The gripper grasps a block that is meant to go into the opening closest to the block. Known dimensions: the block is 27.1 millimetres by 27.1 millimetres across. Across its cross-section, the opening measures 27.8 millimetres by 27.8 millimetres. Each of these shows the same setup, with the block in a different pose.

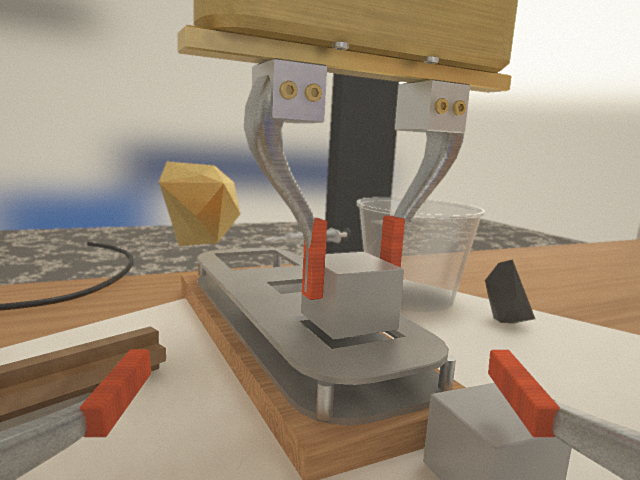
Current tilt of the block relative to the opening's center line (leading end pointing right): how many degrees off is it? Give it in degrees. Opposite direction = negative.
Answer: 0

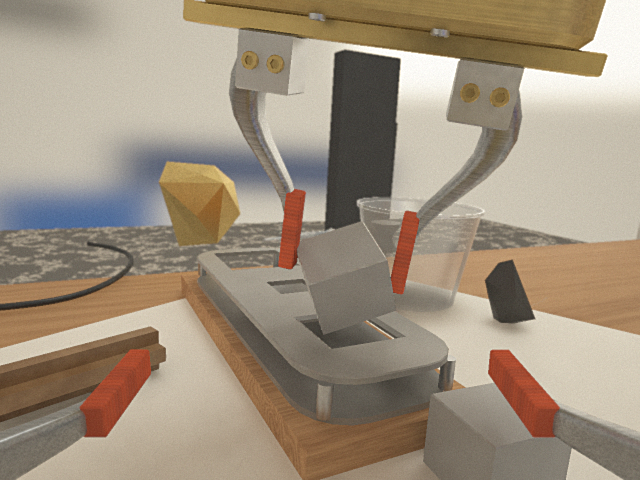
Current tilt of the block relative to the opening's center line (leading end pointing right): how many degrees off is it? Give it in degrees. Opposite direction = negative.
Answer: 13

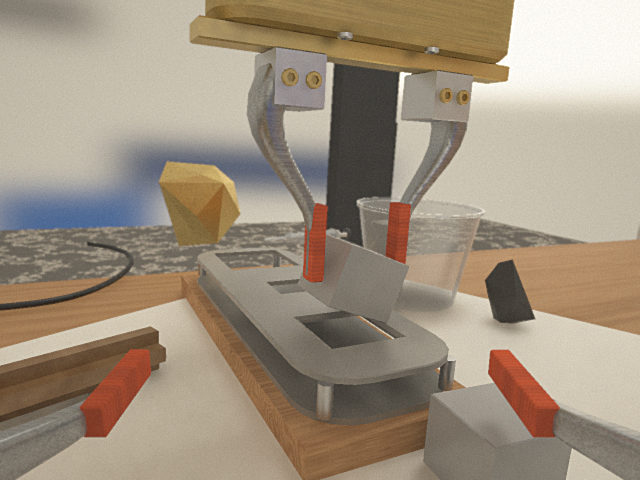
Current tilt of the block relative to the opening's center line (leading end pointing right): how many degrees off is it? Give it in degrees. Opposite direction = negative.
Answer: -17

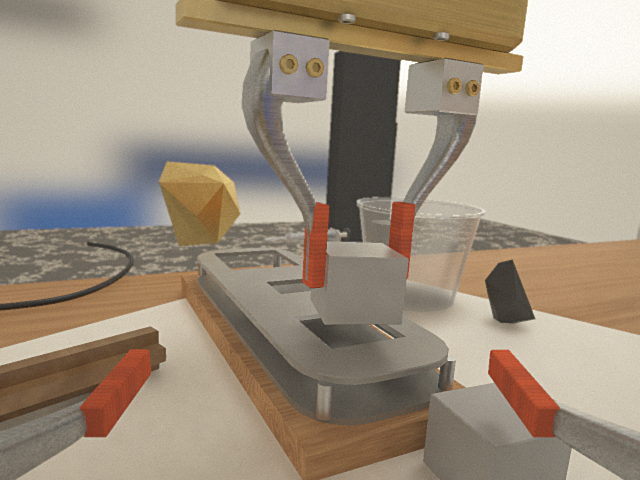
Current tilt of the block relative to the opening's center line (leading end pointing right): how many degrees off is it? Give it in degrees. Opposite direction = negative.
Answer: -1

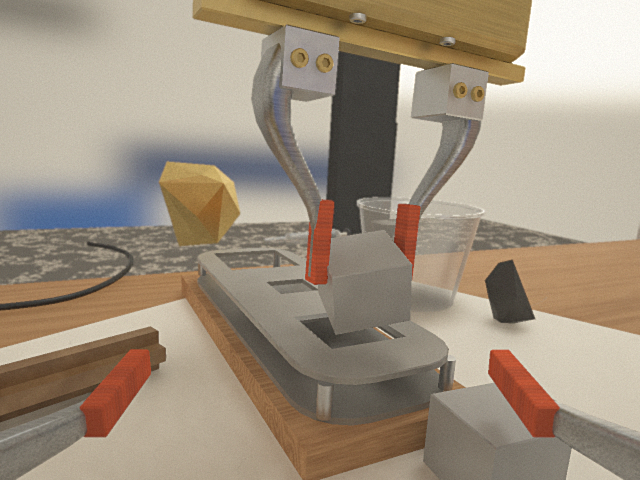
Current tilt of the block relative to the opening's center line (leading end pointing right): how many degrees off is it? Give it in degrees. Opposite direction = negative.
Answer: 5

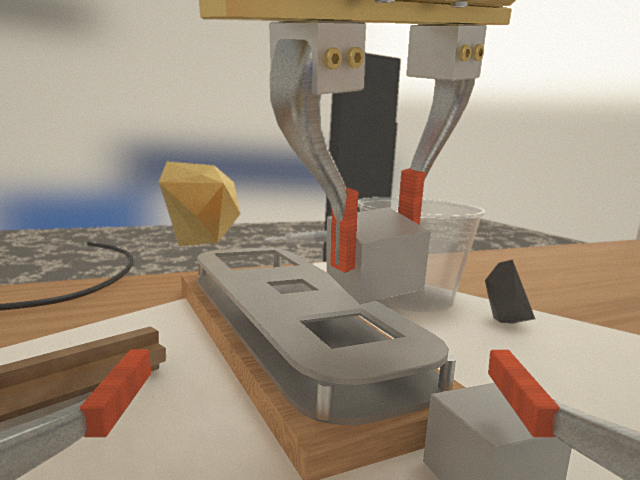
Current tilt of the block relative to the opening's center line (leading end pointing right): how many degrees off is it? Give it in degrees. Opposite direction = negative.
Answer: 1

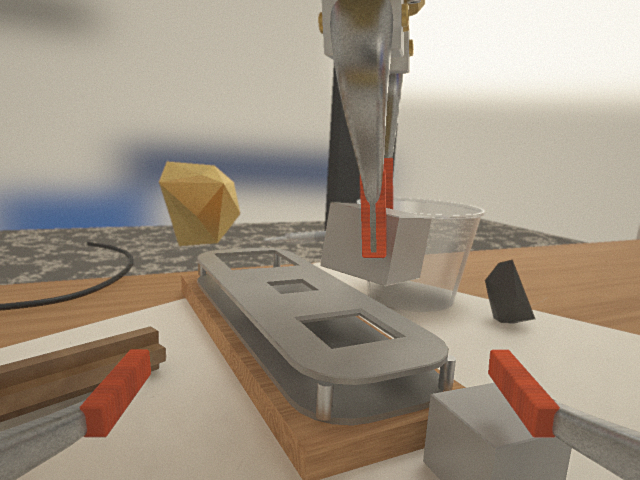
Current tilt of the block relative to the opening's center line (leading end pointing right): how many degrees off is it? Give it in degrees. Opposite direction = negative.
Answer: -6

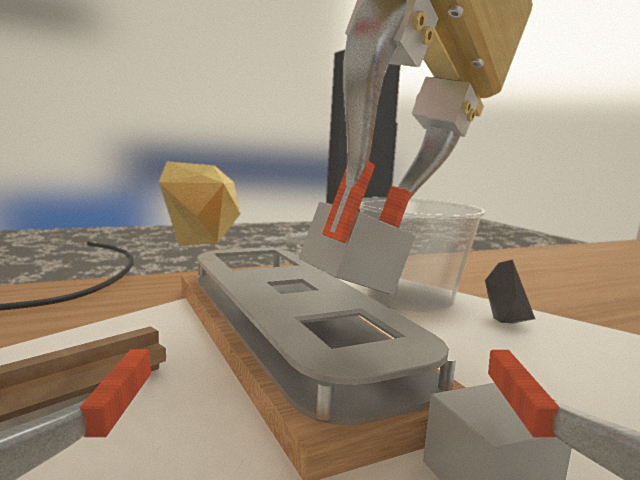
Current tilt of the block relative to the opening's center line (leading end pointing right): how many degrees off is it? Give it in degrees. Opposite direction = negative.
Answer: -17
